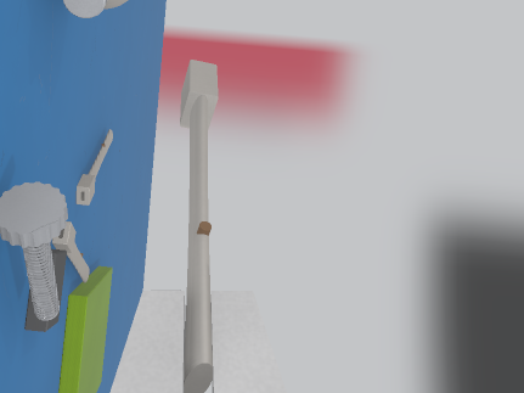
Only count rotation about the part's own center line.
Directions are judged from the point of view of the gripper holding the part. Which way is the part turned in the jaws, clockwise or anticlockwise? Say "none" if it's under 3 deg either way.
Clockwise
